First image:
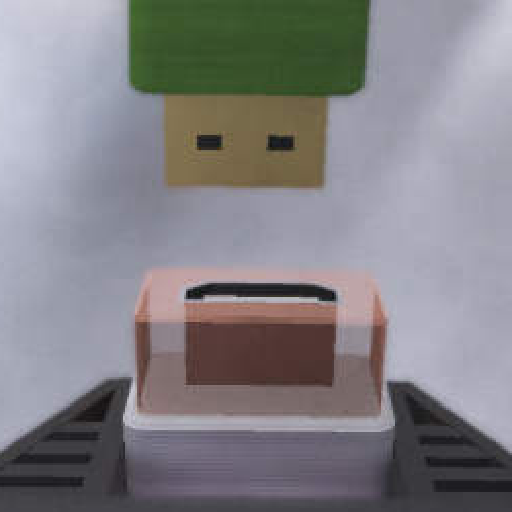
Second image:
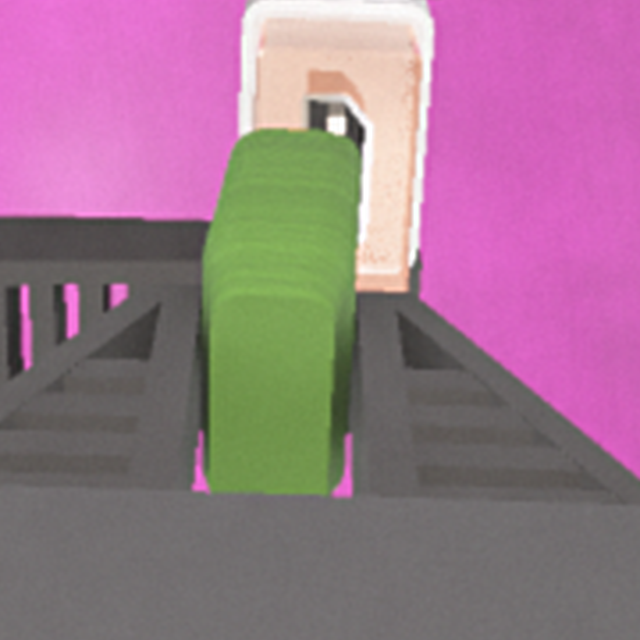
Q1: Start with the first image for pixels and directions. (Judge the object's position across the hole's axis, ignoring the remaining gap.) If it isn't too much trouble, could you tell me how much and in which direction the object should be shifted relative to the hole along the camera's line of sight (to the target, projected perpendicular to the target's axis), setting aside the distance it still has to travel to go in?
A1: 3.0 mm away from the camera
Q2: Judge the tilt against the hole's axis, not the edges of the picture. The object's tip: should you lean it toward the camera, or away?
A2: toward
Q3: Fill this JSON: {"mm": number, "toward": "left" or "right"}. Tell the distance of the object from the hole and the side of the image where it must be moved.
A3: {"mm": 1.8, "toward": "right"}
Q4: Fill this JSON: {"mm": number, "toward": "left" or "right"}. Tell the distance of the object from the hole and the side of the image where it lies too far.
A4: {"mm": 1.8, "toward": "left"}
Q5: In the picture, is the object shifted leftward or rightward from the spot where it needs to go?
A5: It's shifted leftward.
